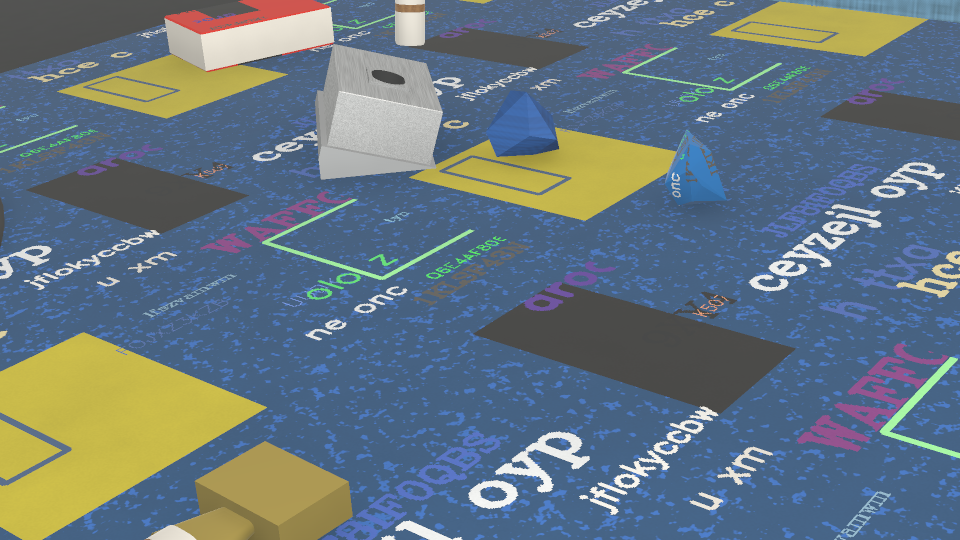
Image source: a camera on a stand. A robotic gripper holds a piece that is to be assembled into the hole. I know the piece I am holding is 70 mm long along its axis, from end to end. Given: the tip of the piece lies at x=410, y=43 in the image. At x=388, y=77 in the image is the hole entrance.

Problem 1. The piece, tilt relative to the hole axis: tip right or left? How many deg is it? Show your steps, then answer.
Tip at x=410, y=43
10 mm back along its center line: x=409, y=22
If it were straight, that would be at x=414, y=23
The difference has a component of 4.9 px left
At about 2.12 px/mm, that's 4.9 / 2.12 = 2.3 mm
Its tail end leans asin(2.3 / 10) = 13° that way, so its tip points right
Answer: Right, 13°

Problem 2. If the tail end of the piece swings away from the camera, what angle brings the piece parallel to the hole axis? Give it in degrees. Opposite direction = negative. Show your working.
If it were straight, the piece would be seen about 76° from end-on
It's seen about 83° from end-on
Its tail end leans 83 - 76 = 7° farther from the camera, so its tip points closer to the camera
Answer: -7

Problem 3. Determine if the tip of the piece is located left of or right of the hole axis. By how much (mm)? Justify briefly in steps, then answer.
Tip at x=410, y=43, hole at x=388, y=77
Gap along the axis ≈ 18.3 mm
Pushed straight in, it lands at x=401, y=79
Its miss has a component of 13.5 px right
Scale that way ≈ 2.09 px/mm
Offset = 13.5 / 2.09 = 6.5 mm
Answer: Right, 6.5 mm
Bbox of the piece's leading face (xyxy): [396, 41, 424, 45]
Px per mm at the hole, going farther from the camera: 0.5
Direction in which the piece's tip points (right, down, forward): [-0.01, 0.96, 0.29]
